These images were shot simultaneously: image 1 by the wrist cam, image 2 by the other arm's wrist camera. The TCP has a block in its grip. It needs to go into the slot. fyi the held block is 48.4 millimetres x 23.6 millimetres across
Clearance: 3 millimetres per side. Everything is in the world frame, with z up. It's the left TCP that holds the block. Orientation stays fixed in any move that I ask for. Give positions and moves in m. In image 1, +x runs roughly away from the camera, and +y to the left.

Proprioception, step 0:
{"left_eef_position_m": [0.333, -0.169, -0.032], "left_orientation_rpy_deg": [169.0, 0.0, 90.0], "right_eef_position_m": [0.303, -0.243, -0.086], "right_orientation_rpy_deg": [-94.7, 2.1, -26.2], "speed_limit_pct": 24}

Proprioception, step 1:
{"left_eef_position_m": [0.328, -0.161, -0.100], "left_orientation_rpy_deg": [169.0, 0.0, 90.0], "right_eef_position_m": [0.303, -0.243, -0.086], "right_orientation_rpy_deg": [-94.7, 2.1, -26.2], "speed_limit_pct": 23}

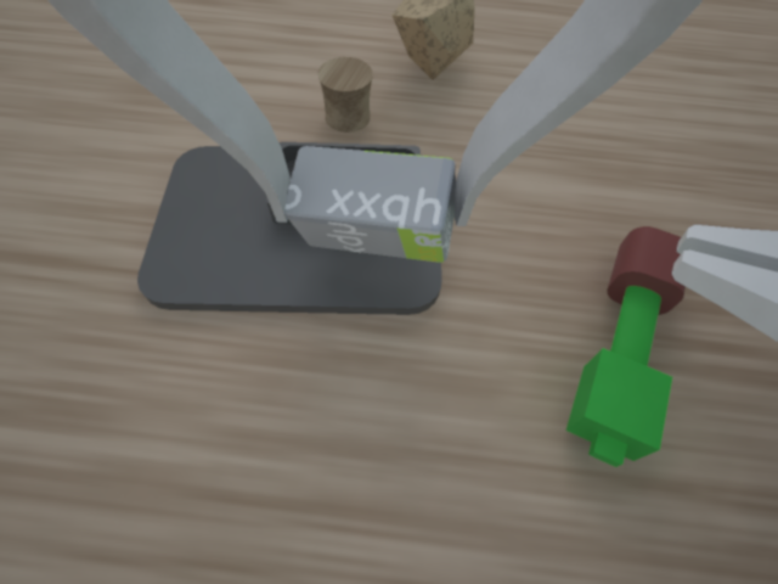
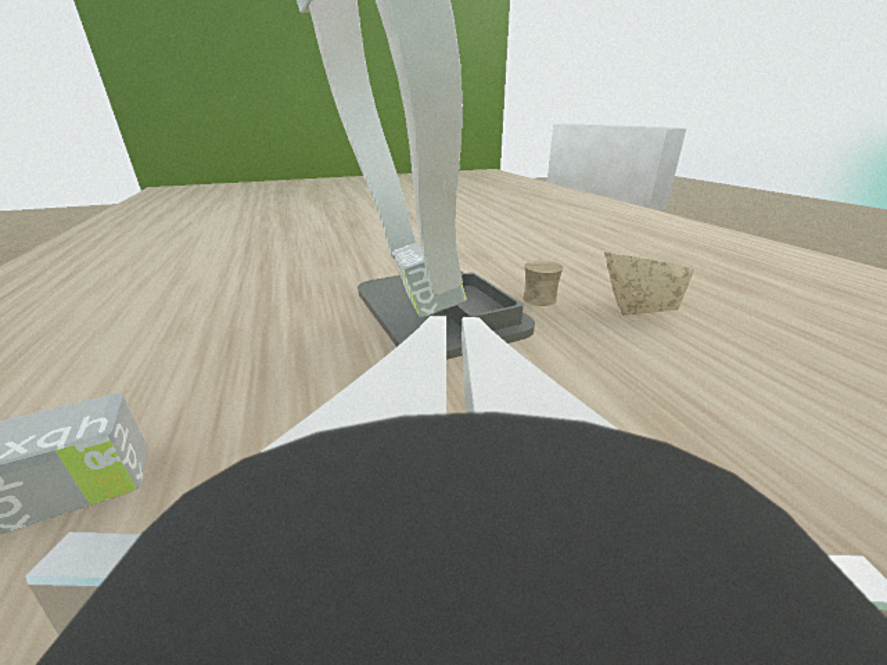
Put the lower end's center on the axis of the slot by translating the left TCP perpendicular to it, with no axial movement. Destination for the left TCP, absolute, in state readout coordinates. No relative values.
[0.359, -0.147, -0.100]
